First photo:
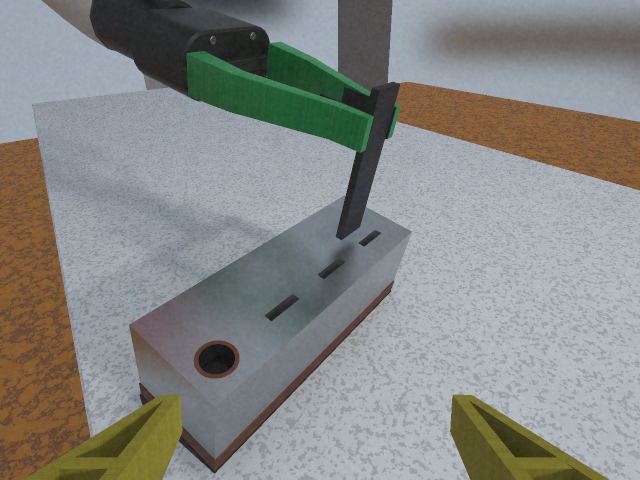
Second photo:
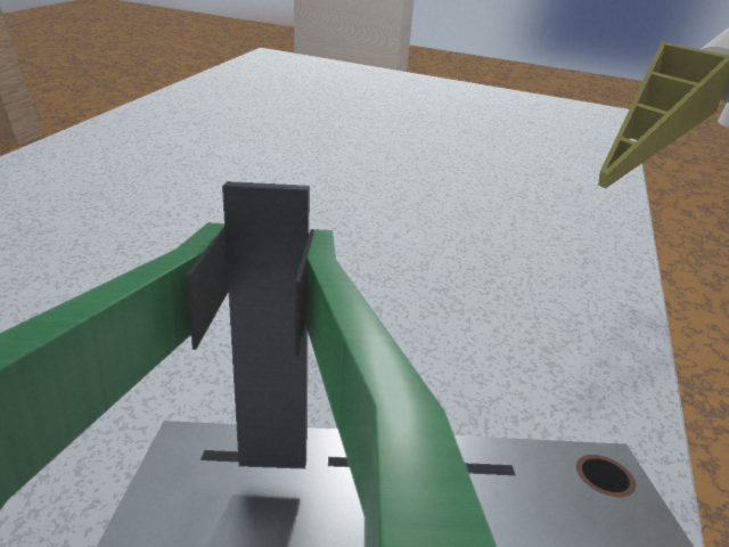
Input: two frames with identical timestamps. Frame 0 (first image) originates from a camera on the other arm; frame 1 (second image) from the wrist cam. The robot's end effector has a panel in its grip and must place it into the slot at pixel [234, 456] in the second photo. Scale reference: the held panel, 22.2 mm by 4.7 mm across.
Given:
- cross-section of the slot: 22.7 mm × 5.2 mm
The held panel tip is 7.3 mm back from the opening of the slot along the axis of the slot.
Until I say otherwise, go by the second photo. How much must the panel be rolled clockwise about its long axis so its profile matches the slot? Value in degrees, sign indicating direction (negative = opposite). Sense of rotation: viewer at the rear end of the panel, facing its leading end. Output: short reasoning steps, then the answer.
Across its leading end, its midline runs from (240, 461) to (306, 464)
Matched to the slot, that would run from (240, 461) to (306, 464)
So it's rolled about 0°
Final answer: 0
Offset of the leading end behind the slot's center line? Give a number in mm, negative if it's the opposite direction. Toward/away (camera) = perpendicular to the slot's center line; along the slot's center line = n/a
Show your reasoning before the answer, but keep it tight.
The second photo: leading end at (273, 463), slot at (234, 456)
The first photo: leading end at (348, 232), slot at (370, 237)
Let g be the gap along the axis, d the offset away from the second photo's camera, and s the offset to the right in the second photo
s ≈ 13.2 mm
In the second photo it looks -3.8 mm out along the axis: 0.73 g + 0.68 d - 0.03 s = -3.8
In the first photo it looks -14.8 mm across the axis (right is positive): 0.99 d - 0.17 s = -14.8
Solving: g = 7.2 mm, d = -12.7 mm
Final answer: -12.7
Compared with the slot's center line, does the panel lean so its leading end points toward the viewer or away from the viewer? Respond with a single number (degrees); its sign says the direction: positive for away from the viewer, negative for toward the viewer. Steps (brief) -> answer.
If it were straight, the panel would be seen about 46° from end-on
It's seen about 46° from end-on
Its rear end leans 46 - 46 = 0°
Final answer: 0
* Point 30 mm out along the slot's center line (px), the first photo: (381, 201)
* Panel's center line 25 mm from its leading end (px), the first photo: (356, 200)
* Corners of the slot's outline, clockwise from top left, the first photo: (358, 243), (375, 229), (381, 233), (364, 246)
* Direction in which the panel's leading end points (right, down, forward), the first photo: [-0.16, 0.78, 0.60]
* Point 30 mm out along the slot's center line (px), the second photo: (230, 387)
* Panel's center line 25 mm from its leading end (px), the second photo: (271, 402)
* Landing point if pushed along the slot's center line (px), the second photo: (273, 479)
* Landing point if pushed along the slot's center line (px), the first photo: (345, 240)
